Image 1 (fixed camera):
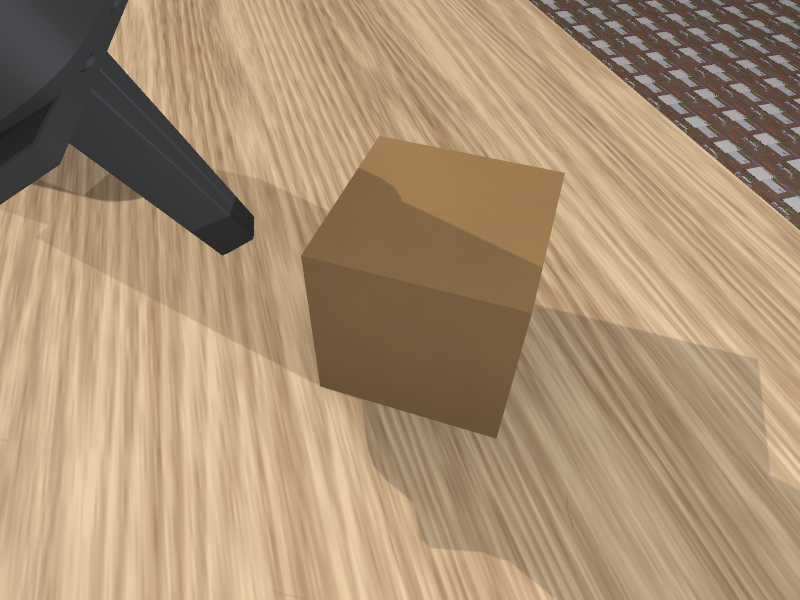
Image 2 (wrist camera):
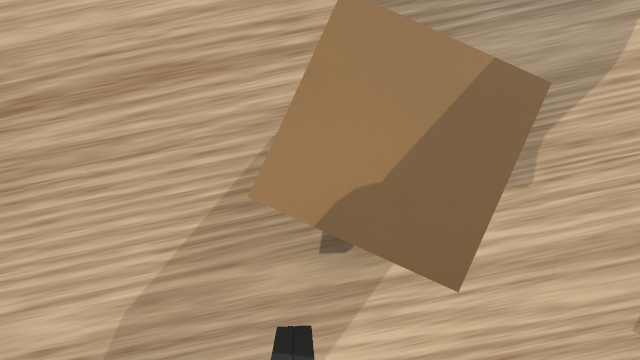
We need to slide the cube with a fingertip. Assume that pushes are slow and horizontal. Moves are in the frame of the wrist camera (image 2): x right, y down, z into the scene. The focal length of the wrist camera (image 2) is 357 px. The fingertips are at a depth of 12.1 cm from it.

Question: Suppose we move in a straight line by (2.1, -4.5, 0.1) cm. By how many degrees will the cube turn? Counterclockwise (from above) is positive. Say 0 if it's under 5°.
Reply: 0

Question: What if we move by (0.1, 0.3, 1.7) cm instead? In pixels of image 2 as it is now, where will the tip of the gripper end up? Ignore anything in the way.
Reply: (301, 325)

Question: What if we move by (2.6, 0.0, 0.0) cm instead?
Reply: (371, 336)

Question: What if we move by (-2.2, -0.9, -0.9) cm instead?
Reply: (225, 319)
